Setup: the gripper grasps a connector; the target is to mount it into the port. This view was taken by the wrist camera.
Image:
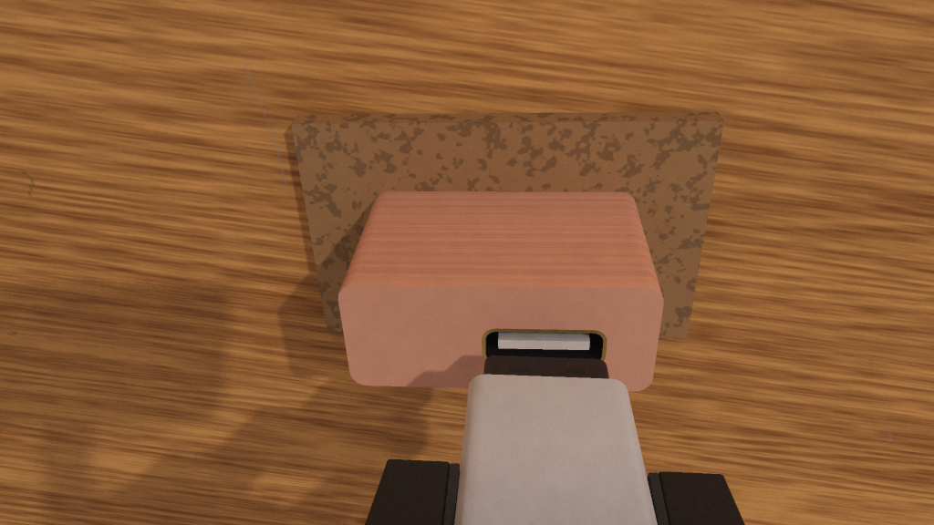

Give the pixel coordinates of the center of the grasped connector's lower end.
(544, 372)
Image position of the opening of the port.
(543, 347)
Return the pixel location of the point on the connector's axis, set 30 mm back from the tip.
(551, 496)
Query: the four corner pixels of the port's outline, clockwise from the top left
(485, 331), (603, 333), (601, 363), (486, 361)
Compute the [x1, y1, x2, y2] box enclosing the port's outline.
[485, 331, 603, 363]
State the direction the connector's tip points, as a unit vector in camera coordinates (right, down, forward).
[0.07, -0.45, 0.89]
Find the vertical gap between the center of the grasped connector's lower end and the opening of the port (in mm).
8.4 mm
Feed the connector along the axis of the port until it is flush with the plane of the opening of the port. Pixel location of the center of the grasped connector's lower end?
(543, 343)
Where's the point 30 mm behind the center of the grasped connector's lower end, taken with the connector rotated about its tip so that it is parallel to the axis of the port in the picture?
(550, 510)
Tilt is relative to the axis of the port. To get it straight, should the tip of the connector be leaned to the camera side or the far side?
Lean it 5° to the camera side.
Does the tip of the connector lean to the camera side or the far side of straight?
It leans to the far side, by 5°.
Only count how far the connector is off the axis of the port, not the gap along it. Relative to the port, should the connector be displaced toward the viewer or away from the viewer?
Away from the viewer
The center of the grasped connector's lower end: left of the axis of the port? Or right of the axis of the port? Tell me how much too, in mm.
0.0 mm
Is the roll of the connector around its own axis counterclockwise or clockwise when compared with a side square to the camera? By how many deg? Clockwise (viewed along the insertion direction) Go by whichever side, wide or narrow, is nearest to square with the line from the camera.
Clockwise, 5 degrees
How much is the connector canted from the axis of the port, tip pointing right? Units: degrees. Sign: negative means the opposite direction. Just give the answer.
0
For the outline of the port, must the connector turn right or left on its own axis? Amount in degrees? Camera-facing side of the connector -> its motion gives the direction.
Left, 1 degree
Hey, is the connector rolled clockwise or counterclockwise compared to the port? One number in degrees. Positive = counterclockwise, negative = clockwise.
-1
